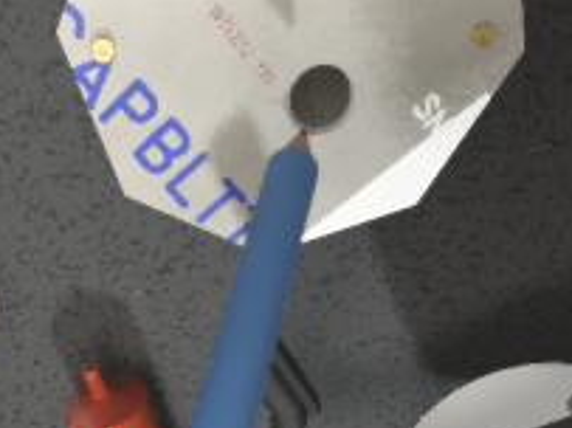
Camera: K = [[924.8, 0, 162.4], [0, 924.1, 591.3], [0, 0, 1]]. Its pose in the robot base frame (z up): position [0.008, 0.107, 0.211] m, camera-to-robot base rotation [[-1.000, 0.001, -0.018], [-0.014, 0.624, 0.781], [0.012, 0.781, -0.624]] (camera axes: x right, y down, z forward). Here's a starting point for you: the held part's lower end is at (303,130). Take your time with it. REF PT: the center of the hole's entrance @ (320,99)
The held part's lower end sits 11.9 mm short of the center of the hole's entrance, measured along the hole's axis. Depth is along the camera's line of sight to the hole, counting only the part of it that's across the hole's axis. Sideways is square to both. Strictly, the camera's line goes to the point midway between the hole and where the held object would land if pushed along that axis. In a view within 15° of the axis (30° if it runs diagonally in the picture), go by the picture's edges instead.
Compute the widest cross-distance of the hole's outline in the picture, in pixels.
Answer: 67 px
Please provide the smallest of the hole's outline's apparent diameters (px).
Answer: 58 px
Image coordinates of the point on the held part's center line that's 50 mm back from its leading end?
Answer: (248,331)
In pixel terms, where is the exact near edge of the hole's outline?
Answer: (313,68)
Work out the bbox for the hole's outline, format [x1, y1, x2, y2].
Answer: [290, 66, 351, 130]
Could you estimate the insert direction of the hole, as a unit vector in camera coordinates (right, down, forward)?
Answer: [-0.01, -0.78, 0.62]
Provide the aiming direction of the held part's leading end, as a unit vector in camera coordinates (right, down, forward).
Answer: [0.23, -0.82, 0.51]
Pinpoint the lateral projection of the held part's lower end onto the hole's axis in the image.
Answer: (329,130)
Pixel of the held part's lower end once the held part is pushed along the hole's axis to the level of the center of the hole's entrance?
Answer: (296,99)
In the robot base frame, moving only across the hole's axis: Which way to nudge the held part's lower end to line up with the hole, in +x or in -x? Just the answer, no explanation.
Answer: -x
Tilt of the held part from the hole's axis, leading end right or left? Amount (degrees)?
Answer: Right, 15.6 degrees
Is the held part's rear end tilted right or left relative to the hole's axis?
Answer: Left
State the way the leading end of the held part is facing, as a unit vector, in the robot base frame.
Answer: [-0.24, -0.12, -0.96]
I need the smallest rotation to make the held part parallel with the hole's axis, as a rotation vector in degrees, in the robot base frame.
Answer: [7, -14, 0]
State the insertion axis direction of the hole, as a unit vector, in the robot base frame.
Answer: [0.00, 0.00, -1.00]
